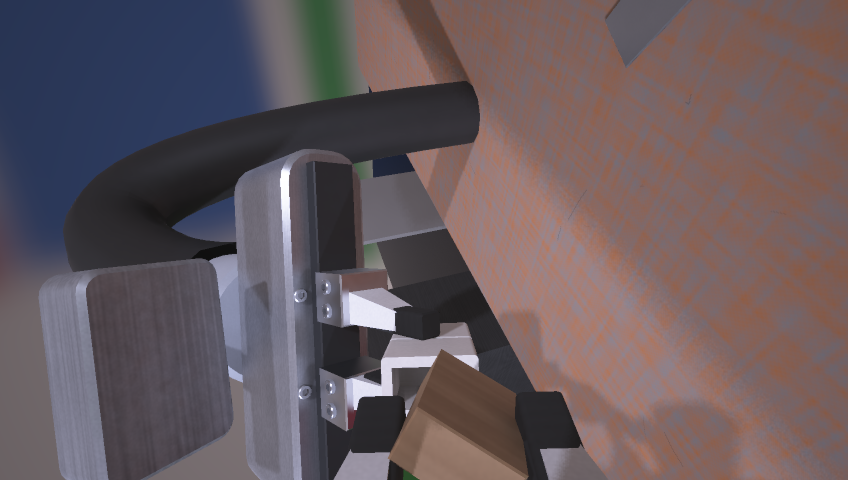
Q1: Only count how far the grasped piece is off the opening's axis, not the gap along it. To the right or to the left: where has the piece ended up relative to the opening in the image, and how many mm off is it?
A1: To the right, 8.0 mm
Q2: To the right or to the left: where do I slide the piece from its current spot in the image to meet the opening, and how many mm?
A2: To the left, 8.0 mm
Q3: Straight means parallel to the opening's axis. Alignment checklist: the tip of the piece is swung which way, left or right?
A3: right
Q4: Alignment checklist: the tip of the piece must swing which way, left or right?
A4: left
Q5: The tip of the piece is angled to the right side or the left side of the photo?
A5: It is angled to the right side.
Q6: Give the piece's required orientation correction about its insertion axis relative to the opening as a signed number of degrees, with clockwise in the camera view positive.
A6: -31.5°
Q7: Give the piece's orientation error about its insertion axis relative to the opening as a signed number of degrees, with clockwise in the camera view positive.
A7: 31.5°
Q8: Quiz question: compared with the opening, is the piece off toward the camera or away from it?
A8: Toward it
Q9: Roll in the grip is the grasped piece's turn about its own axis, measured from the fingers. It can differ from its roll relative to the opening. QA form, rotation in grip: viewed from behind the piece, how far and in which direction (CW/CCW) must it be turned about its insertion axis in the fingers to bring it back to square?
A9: 31.5° CCW
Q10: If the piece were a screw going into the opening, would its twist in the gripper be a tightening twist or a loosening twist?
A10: It would be a tightening twist of 31.5 degrees.
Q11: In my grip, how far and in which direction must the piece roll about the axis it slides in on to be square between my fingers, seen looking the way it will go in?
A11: 31.5° counterclockwise
